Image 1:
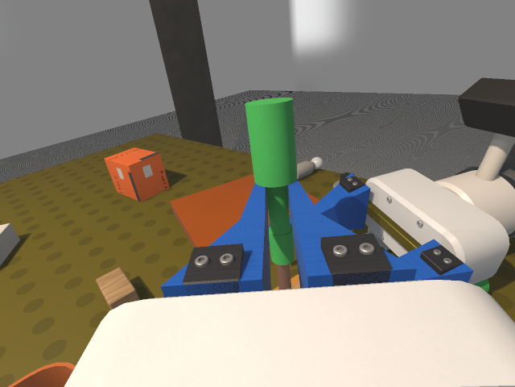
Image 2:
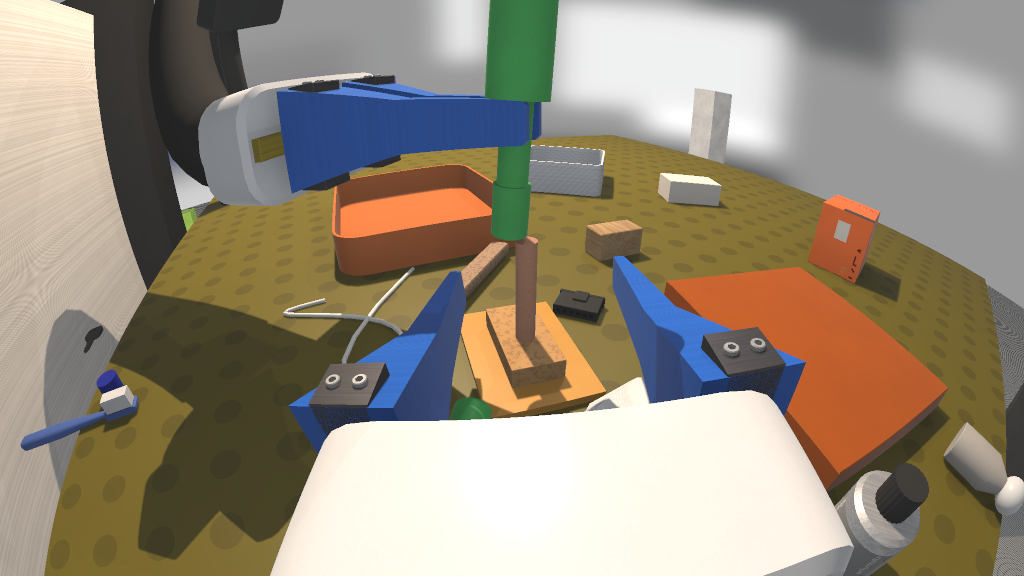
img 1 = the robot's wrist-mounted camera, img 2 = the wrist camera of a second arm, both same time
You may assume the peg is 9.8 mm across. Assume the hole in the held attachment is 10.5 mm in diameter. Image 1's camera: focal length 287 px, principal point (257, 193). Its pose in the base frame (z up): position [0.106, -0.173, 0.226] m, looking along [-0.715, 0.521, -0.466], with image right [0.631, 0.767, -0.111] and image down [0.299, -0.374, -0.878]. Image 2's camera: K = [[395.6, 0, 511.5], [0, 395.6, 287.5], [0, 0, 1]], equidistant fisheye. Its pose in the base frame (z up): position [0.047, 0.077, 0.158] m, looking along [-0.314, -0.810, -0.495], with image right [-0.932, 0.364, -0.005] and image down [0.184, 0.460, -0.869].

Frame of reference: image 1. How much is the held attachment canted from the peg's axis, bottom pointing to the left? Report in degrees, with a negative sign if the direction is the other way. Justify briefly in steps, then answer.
Bottom at (282, 258)
50 mm back along its center line: (276, 191)
If it were straight, that would be at (277, 193)
The difference has a component of 0.0 px to the right
At about 1.65 px/mm, that's 0.0 / 1.65 = 0.0 mm
Its back end leans asin(0.0 / 50) = 0° that way
=> 0
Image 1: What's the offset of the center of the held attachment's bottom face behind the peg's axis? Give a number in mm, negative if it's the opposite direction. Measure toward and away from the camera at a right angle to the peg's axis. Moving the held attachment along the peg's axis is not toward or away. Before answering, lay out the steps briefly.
Image 1: bottom at (282, 258), peg at (281, 253)
Image 2: bottom at (509, 233), peg at (526, 240)
Let g be the gap along the axis, d the offset away from image 1's camera, and s the offset to the right in image 1
s ≈ 0.4 mm
In image 1 it looks -3.2 mm out along the axis: 0.77 g + 0.64 d = -3.2
In image 2 it looks -7.7 mm across the axis (right is positive): 0.96 d - 0.29 s = -7.7
Solving: g = 2.4 mm, d = -7.9 mm
=> -7.9
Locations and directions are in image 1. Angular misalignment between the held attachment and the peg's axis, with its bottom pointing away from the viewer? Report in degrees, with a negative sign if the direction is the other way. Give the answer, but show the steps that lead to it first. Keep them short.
If it were straight, the held attachment would be seen about 49° from end-on
It's seen about 53° from end-on
Its back end leans 53 - 49 = 4° away from the viewer, so its bottom points toward the viewer
=> -4
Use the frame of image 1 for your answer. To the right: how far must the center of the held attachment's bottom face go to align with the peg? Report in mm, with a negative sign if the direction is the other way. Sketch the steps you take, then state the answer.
Bottom at (282, 258), peg at (281, 253)
Gap along the axis ≈ 2.5 mm
Pushed straight on, it lands at (283, 260)
Its miss has a component of 0.6 px to the right
Scale that way ≈ 1.43 px/mm
Offset = 0.6 / 1.43 = 0.4 mm
=> -0.4
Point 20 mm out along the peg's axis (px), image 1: (279, 230)
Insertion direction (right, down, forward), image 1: [0.11, 0.88, 0.47]
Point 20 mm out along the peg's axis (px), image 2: (527, 196)
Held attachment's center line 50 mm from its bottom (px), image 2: (516, 119)
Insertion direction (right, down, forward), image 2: [0.01, 0.87, 0.50]
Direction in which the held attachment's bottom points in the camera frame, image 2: [-0.06, 0.86, 0.51]
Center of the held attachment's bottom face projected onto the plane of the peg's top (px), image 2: (509, 238)
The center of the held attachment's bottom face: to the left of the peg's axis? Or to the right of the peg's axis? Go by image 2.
Left
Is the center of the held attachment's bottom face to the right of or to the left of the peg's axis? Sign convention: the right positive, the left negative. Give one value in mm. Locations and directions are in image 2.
-7.7
